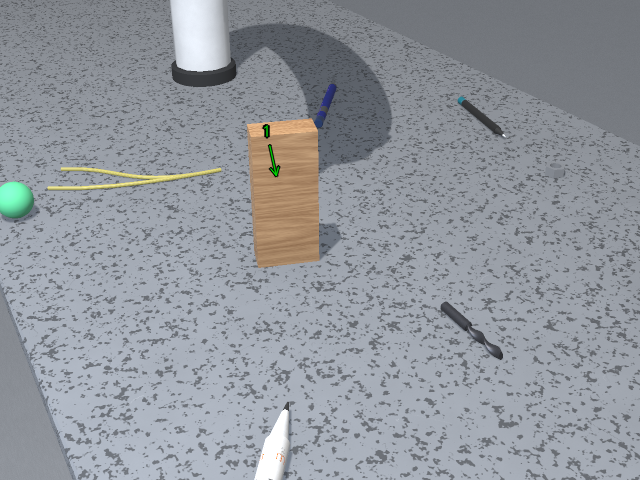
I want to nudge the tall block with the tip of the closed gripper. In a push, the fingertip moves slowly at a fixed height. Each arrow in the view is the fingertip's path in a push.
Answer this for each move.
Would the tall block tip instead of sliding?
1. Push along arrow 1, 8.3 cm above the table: Yes
